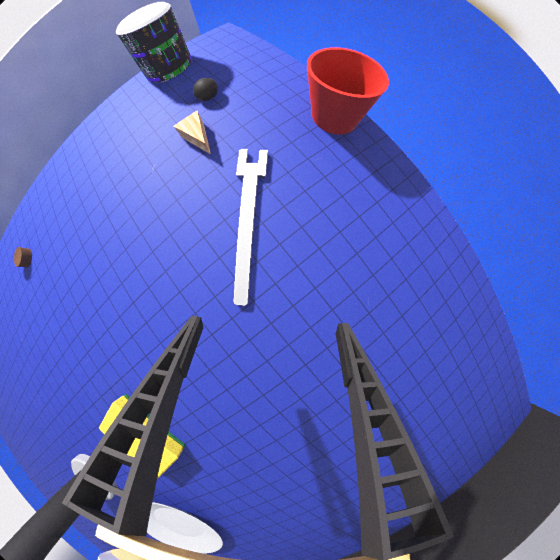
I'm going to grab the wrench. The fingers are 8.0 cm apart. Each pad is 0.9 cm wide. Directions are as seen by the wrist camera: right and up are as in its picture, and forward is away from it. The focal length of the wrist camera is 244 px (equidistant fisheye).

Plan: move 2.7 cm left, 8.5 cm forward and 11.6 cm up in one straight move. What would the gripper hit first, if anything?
Nothing

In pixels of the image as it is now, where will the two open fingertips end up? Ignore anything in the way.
(206, 189) and (286, 188)

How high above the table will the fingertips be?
0.9 cm

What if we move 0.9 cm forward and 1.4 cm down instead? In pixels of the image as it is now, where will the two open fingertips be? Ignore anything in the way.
(207, 340) and (332, 346)

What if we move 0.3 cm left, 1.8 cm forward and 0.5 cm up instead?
(206, 309) and (326, 315)

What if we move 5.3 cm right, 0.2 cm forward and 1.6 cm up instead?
(290, 295) and (413, 299)

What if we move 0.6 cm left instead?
(193, 321) and (327, 328)

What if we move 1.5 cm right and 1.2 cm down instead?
(227, 342) and (359, 346)

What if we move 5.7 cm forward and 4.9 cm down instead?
(225, 366) and (319, 370)

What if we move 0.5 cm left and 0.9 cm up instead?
(194, 307) and (328, 313)

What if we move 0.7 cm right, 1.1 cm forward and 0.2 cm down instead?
(218, 322) and (343, 328)
